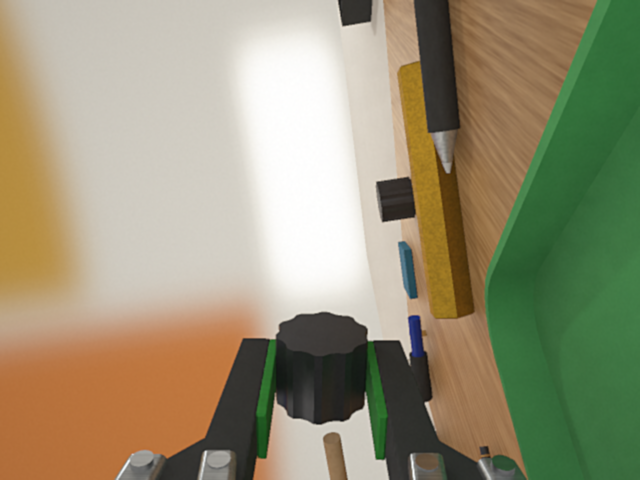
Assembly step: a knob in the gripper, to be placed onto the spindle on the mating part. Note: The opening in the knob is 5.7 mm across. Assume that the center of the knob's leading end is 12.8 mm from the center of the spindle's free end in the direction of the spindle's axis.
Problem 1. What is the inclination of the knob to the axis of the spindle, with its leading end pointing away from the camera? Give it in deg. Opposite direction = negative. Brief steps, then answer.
If it were straight, the knob would be seen about 57° from end-on
It's seen about 56° from end-on
Its back end leans 57 - 56 = 1° closer to the camera, so its leading end points farther from the camera
Answer: 1

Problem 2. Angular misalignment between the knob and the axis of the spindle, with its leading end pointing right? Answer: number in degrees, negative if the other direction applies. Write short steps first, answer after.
Leading end at (321, 396)
20 mm back along its center line: (322, 335)
If it were straight, that would be at (310, 335)
The difference has a component of 11.8 px right
At about 3.5 px/mm, that's 11.8 / 3.5 = 3.4 mm
Its back end leans asin(3.4 / 20) = 10° that way, so its leading end points left
Answer: -10

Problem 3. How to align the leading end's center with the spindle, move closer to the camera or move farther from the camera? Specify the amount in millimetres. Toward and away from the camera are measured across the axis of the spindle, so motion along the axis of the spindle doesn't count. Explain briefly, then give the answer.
Leading end at (321, 396), spindle at (331, 437)
Gap along the axis ≈ 12.8 mm
Pushed straight on, it lands at (327, 432)
Its miss has a component of 6.1 px farther from the camera
Scale that way ≈ 2.11 px/mm
Offset = 6.1 / 2.11 = 2.9 mm
Answer: closer, 2.9 mm
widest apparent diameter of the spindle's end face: 18 px
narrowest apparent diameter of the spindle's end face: 12 px
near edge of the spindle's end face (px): (332, 443)
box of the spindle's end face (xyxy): [322, 432, 340, 444]
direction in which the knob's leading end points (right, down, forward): [-0.02, 0.95, 0.30]
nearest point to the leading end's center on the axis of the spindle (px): (325, 401)
